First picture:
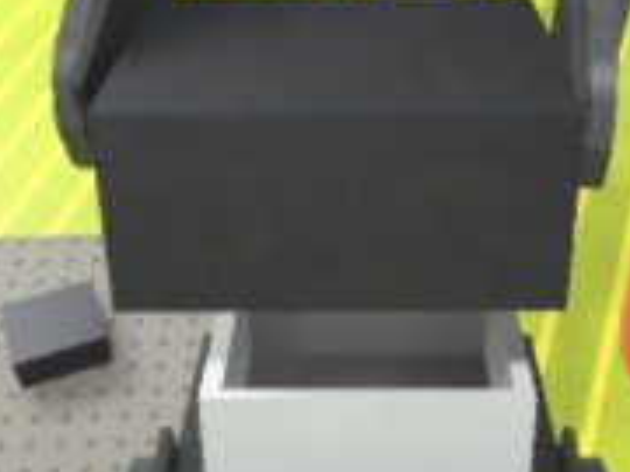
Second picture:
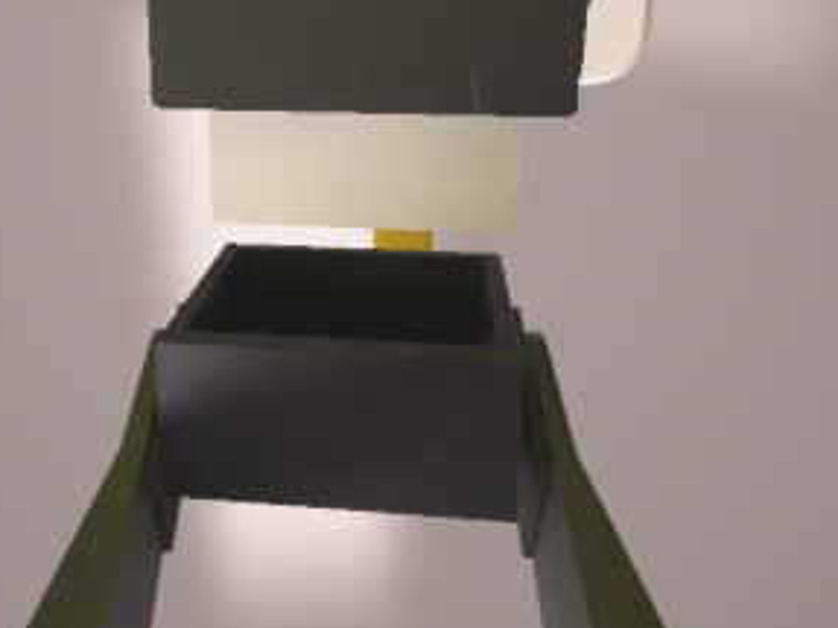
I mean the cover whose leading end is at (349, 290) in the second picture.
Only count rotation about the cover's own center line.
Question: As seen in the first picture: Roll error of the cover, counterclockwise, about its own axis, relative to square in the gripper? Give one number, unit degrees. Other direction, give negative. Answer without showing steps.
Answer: 6
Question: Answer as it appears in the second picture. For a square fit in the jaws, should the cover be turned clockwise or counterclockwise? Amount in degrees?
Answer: counterclockwise, 6 degrees
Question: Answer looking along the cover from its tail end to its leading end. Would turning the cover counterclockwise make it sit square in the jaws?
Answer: no
